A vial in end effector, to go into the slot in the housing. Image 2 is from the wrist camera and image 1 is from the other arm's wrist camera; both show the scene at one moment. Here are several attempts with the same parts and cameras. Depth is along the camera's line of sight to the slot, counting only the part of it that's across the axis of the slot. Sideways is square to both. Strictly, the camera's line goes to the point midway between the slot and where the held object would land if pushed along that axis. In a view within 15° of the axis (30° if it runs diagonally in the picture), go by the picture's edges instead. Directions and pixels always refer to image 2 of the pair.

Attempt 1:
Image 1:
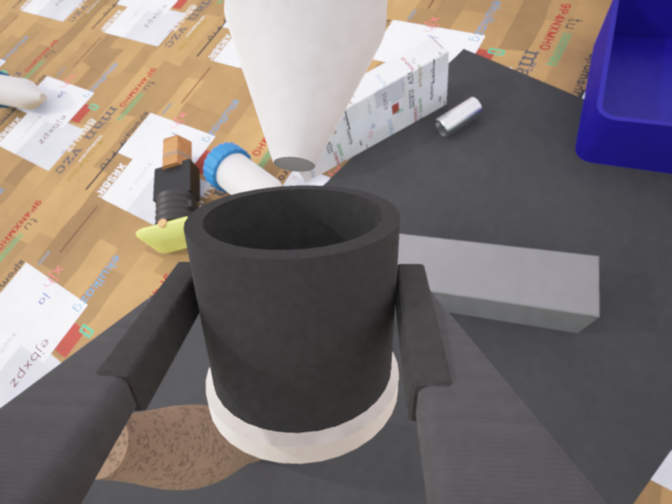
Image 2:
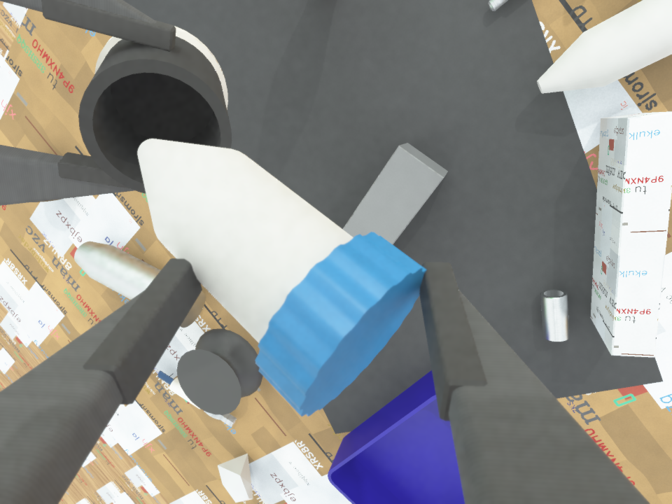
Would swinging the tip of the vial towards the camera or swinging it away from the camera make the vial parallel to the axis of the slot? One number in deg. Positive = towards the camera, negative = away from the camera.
0

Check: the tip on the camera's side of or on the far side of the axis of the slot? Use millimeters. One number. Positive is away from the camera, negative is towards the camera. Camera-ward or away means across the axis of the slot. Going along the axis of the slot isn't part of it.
1.0

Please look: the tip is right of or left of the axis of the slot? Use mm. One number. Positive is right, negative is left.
-1.6
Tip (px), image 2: [150, 151]
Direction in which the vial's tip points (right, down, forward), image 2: [-0.72, -0.58, 0.38]

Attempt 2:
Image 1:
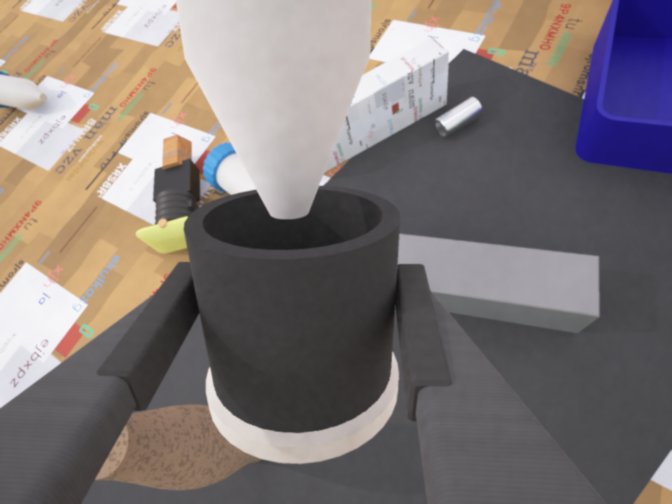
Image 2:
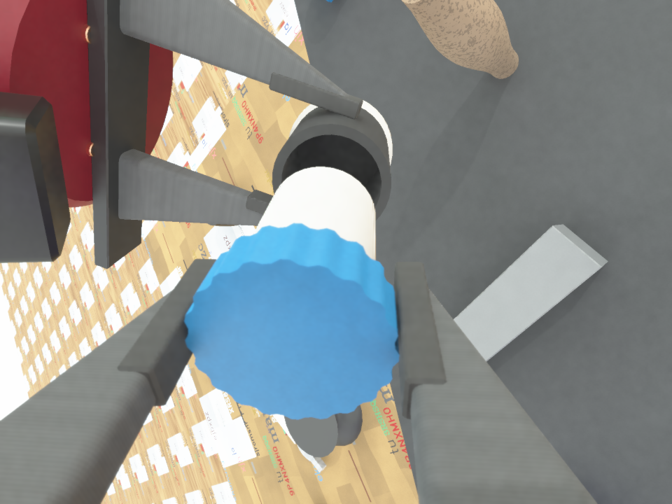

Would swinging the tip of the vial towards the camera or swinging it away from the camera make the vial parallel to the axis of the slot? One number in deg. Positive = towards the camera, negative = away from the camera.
0

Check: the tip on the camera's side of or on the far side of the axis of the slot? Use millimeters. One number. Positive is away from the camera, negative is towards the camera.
-0.7
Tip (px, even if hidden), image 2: [331, 183]
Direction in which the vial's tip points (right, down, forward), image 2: [0.09, -0.53, 0.85]

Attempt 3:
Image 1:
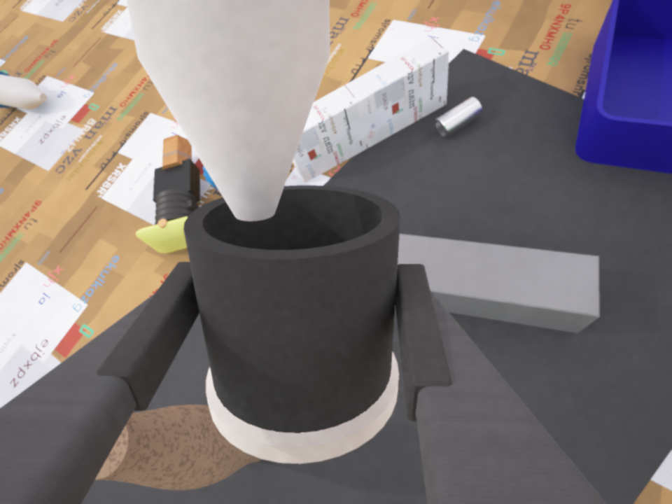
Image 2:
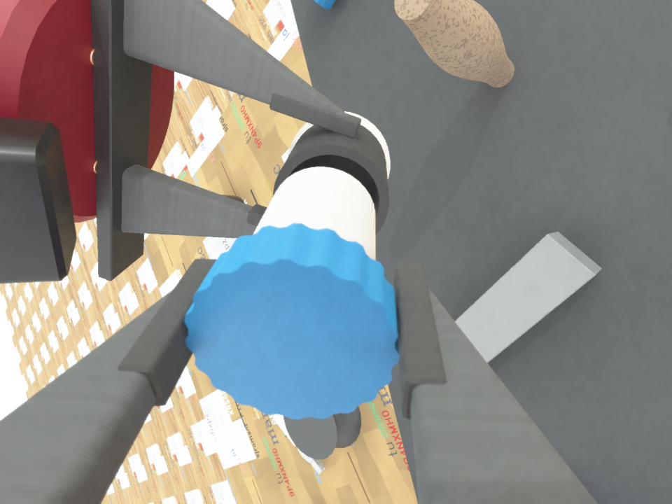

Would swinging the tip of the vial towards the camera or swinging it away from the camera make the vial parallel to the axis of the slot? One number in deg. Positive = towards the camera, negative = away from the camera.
0

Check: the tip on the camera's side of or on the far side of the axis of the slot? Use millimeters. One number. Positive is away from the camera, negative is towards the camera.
-6.3
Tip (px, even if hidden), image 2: [331, 183]
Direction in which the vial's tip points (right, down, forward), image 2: [0.09, -0.53, 0.85]

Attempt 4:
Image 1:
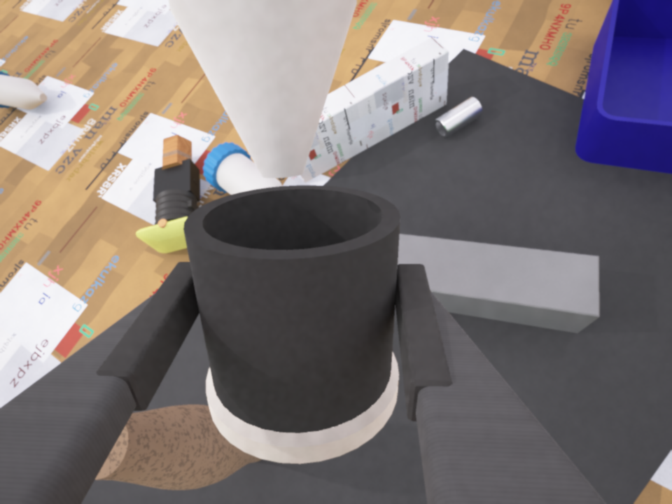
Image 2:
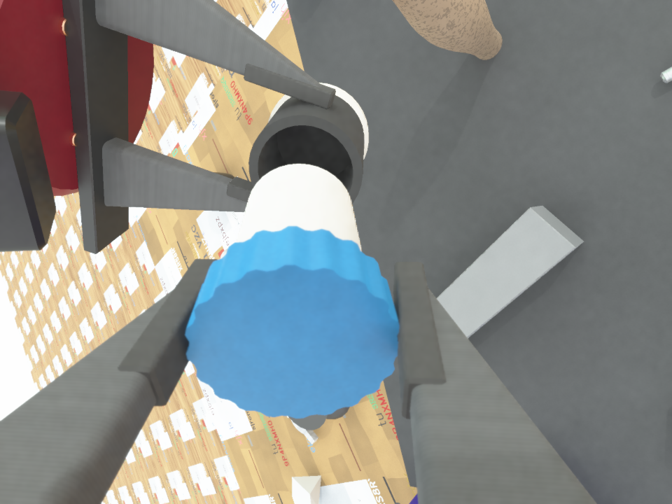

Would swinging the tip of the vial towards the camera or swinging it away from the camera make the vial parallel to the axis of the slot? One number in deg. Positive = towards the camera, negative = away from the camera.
4

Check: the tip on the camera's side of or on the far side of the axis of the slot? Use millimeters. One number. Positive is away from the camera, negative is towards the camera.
-1.3

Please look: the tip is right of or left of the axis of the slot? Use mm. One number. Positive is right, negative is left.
-0.6
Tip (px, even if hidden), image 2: [301, 178]
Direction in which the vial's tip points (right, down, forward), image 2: [-0.05, -0.55, 0.83]

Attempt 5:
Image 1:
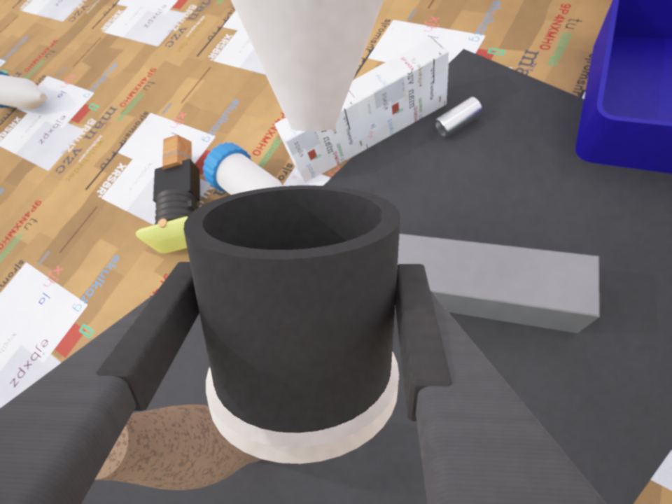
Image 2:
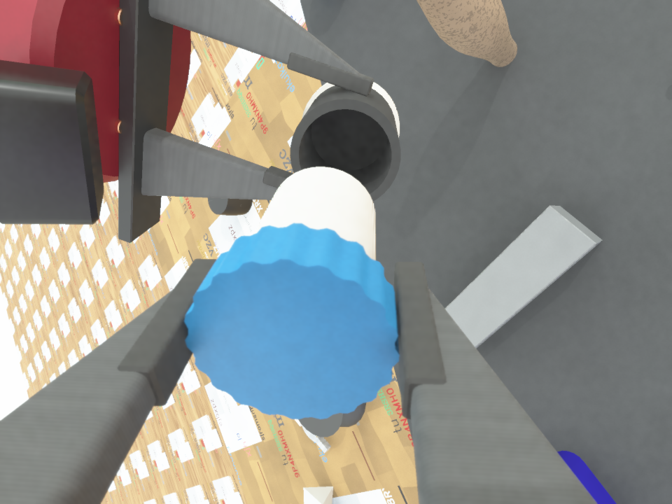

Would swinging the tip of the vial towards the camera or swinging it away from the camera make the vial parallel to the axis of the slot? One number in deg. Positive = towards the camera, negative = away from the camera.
0

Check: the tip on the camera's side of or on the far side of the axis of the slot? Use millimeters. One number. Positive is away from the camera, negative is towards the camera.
3.8

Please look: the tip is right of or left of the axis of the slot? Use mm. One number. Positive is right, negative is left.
-2.4
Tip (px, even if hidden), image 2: [331, 183]
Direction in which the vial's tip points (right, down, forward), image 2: [0.09, -0.53, 0.85]

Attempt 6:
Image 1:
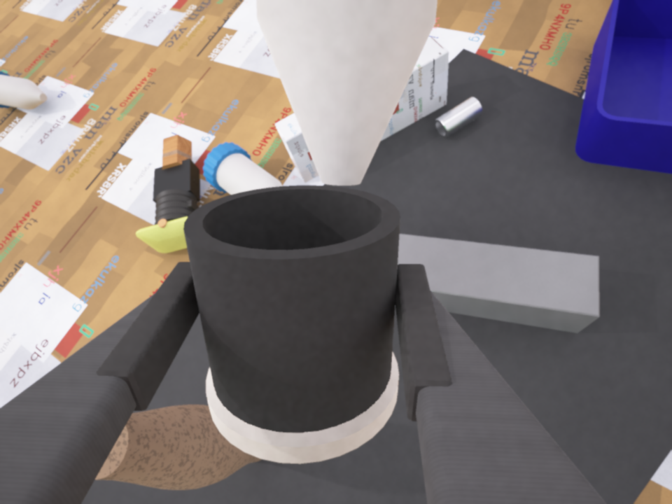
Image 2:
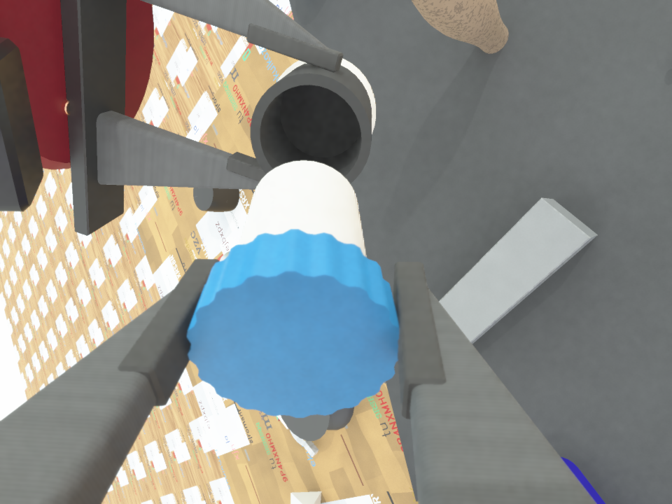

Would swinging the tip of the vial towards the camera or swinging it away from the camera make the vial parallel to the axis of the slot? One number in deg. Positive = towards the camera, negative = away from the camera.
-1

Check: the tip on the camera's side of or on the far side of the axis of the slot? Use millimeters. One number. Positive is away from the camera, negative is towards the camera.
7.5
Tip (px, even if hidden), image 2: [307, 172]
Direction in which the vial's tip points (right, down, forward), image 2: [-0.02, -0.58, 0.81]
